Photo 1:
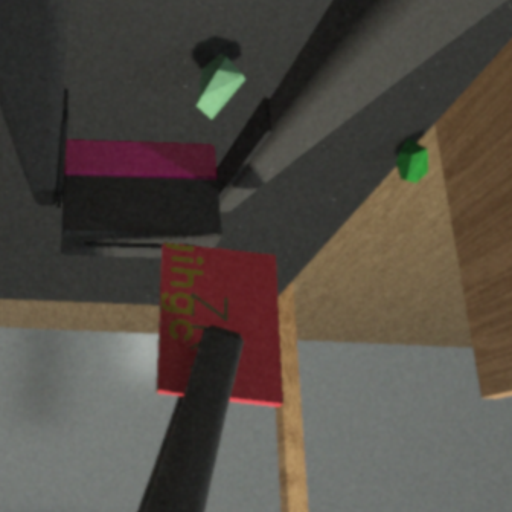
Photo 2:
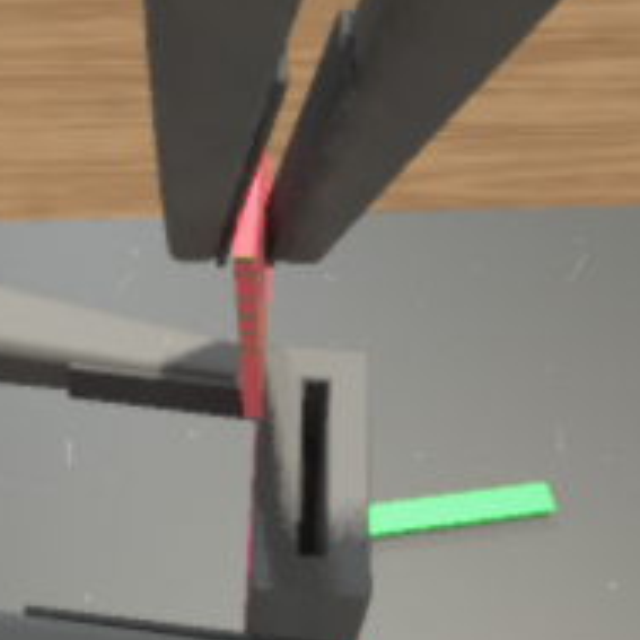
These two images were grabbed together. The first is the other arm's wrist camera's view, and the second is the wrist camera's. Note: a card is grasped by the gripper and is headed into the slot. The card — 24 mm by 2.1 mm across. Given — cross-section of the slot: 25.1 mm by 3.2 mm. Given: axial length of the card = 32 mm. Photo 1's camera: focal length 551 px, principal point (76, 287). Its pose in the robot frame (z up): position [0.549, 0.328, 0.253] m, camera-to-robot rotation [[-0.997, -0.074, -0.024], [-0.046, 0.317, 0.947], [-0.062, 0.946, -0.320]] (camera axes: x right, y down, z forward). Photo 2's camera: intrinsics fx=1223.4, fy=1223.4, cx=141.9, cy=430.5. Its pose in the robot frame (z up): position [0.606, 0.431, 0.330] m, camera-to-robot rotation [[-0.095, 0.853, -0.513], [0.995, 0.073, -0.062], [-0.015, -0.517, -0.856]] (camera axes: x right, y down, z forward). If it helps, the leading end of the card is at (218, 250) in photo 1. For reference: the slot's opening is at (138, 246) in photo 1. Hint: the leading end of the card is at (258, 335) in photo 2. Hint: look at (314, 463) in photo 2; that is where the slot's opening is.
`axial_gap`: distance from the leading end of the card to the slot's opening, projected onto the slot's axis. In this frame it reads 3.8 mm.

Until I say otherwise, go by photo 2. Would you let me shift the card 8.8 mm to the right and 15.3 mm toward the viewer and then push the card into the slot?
No. Tilt the card's back end 4 deg to the right and 6 deg away from the viewer, pivoting on its leading end. Then make that move, and push it straight in.
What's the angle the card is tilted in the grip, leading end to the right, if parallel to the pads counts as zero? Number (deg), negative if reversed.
10
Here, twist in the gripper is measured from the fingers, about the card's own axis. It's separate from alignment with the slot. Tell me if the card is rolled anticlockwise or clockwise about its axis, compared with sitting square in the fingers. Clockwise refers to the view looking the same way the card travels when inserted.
Clockwise
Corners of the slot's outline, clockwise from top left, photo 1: (84, 242), (194, 244), (191, 250), (83, 247)
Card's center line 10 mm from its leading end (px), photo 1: (218, 293)
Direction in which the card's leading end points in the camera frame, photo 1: [0.10, -0.91, 0.40]
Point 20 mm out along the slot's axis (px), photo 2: (332, 360)
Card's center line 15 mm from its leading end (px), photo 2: (254, 262)
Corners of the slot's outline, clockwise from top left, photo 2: (303, 378), (328, 379), (326, 556), (298, 554)
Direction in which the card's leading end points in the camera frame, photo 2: [0.11, 0.49, 0.87]
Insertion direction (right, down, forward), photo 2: [0.02, 0.56, 0.83]
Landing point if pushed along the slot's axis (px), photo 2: (256, 353)
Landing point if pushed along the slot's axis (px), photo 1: (217, 234)
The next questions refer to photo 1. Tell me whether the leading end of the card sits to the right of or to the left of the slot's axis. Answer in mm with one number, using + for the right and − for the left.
17.2
